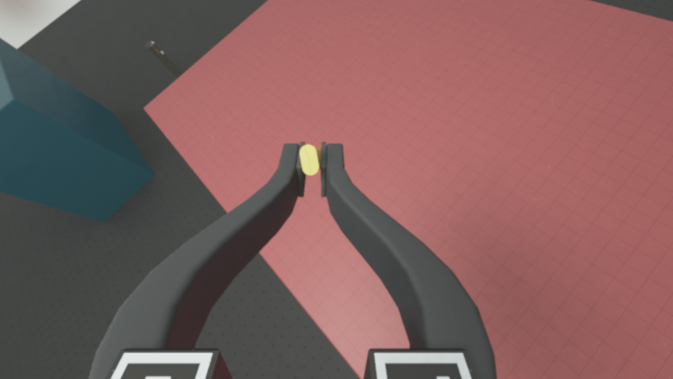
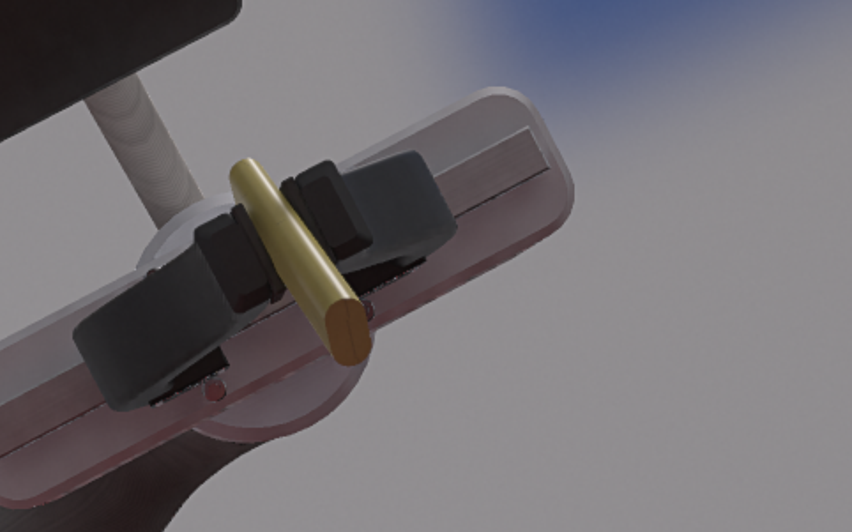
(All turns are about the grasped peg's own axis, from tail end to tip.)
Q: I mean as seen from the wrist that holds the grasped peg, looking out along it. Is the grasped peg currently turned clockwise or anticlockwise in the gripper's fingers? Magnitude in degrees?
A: 9.9° anticlockwise

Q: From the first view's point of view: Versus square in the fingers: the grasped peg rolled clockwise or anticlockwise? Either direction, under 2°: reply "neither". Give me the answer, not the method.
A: anticlockwise

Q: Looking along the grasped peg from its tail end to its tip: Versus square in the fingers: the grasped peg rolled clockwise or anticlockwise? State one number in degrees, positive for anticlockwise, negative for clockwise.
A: 9.9
